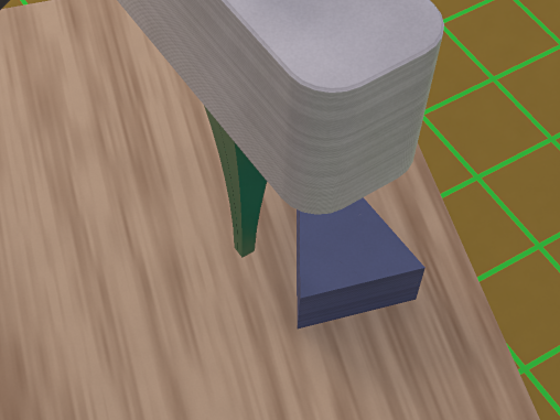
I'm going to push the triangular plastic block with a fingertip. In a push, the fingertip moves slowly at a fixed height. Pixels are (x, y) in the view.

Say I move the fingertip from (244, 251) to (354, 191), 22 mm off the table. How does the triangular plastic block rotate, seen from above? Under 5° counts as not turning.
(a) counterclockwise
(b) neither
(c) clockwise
c

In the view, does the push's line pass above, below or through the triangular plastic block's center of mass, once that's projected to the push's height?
Above it

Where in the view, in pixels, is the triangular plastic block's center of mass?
(337, 243)

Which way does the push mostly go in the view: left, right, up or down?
right
